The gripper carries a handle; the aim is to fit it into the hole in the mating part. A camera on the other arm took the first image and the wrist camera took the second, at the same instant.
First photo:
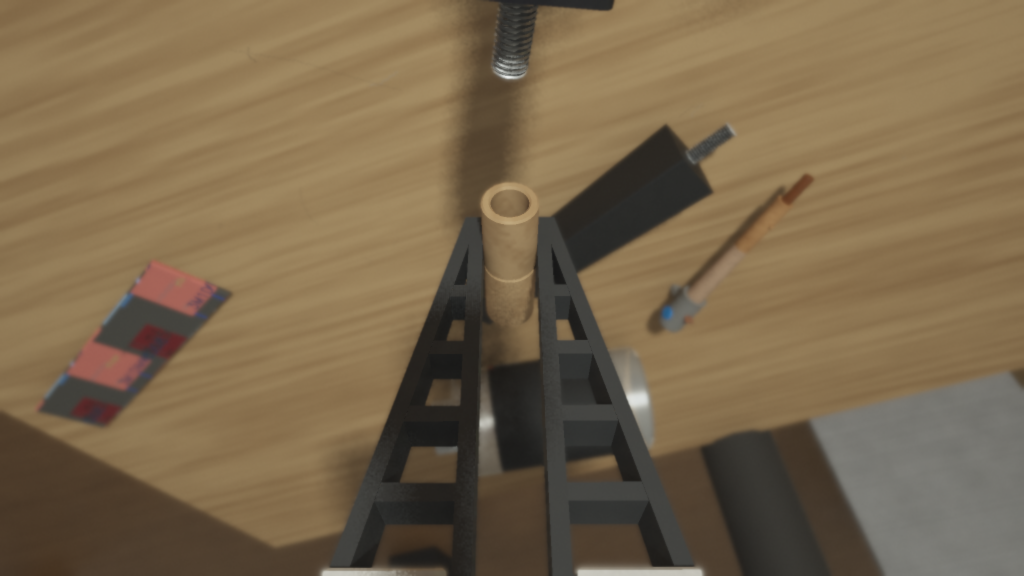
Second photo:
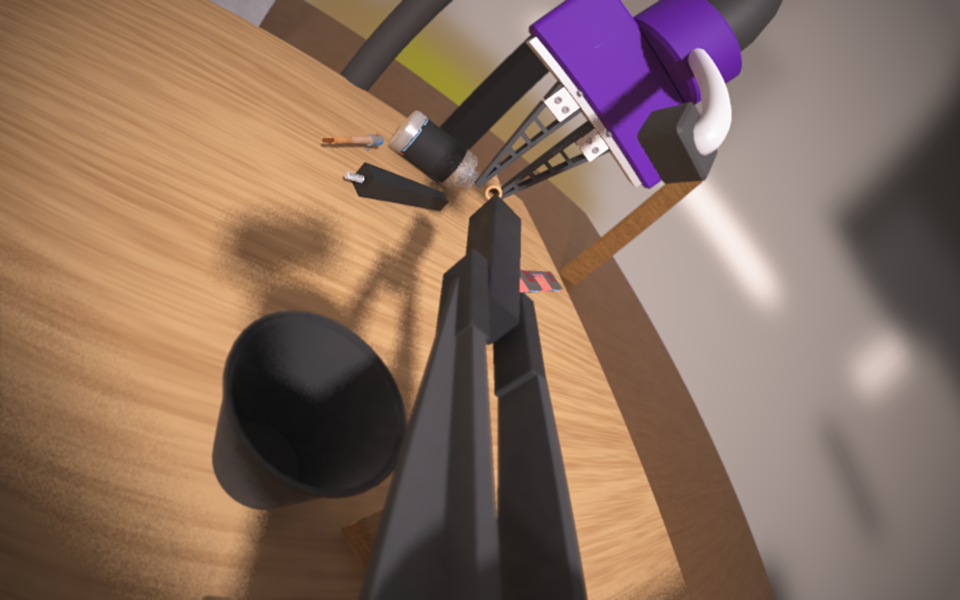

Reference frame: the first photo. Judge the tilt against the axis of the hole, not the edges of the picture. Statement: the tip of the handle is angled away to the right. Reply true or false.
false

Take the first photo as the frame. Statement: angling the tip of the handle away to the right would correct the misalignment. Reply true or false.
true

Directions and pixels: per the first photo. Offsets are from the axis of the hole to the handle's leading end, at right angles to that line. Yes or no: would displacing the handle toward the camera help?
Yes
